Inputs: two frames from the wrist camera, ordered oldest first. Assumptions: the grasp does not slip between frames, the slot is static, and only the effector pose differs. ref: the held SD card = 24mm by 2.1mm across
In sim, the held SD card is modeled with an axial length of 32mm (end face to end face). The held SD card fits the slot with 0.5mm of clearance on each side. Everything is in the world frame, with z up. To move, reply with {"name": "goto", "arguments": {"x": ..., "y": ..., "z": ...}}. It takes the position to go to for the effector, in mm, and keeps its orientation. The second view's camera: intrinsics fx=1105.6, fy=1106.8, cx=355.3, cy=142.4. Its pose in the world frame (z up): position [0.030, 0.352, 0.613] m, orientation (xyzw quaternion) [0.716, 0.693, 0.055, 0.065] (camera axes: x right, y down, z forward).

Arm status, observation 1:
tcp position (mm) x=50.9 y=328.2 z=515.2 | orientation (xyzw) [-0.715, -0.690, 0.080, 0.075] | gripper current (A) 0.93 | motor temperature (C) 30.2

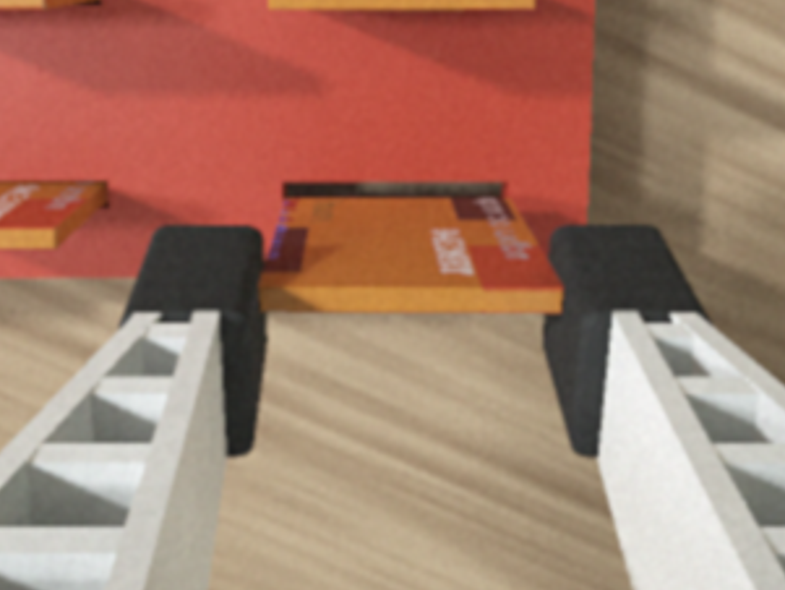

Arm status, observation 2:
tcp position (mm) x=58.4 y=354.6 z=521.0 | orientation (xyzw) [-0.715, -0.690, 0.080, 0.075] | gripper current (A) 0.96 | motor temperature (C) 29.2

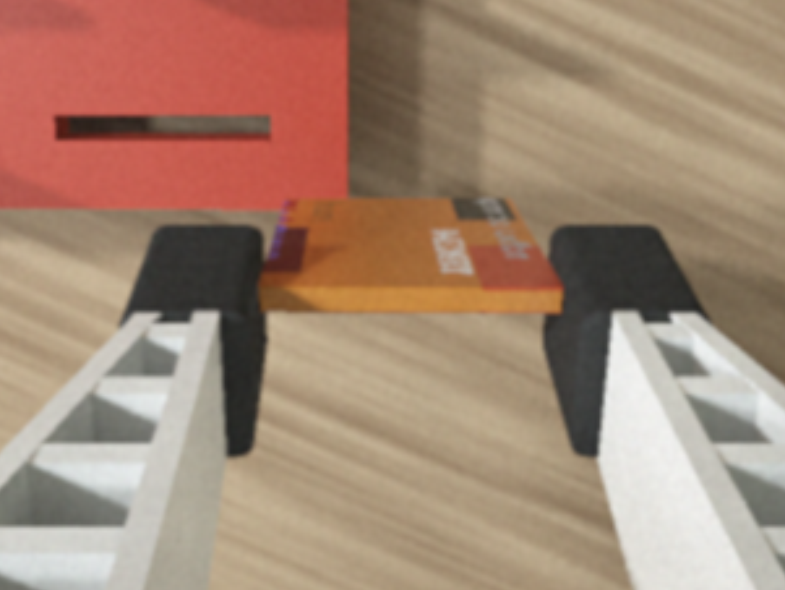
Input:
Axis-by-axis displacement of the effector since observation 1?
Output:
x=7.5 y=26.4 z=5.8

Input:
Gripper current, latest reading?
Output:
0.96 A

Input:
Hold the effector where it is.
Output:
{"name": "goto", "arguments": {"x": 58.4, "y": 354.6, "z": 521.0}}
